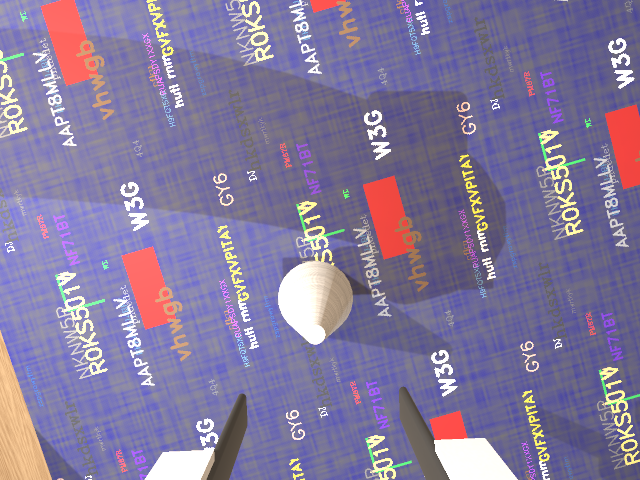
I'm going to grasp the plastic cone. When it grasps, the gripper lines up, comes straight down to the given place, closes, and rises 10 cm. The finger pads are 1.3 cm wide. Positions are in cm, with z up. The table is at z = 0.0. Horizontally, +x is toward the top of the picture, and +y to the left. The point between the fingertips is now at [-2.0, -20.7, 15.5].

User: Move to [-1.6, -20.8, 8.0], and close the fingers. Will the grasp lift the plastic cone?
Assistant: Yes

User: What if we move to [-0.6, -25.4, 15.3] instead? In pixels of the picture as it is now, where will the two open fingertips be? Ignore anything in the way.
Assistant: [377, 368] and [526, 362]

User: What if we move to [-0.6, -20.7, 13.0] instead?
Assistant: [258, 348] and [385, 342]

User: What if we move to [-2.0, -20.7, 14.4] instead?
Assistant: [252, 395] and [392, 389]

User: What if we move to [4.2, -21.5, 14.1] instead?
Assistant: [275, 237] and [414, 232]
